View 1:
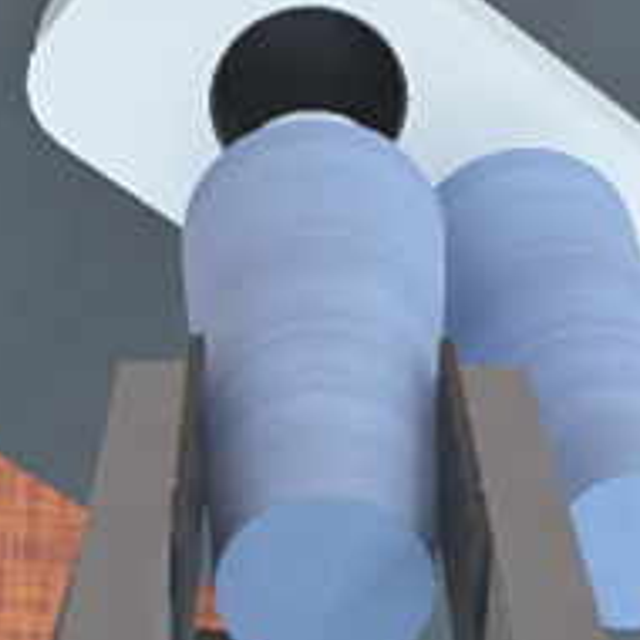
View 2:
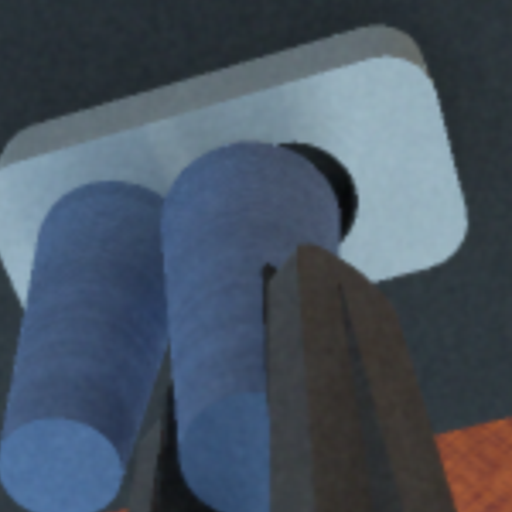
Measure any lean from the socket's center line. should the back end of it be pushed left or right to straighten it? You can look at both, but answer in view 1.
right
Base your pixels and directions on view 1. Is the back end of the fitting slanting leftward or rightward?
It slants leftward.
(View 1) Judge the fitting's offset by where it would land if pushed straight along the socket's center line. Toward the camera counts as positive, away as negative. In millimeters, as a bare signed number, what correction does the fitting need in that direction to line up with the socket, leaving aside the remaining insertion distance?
7.6
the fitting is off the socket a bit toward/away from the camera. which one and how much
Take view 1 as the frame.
away, 7.6 mm
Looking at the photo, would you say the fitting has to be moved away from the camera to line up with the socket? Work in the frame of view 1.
No
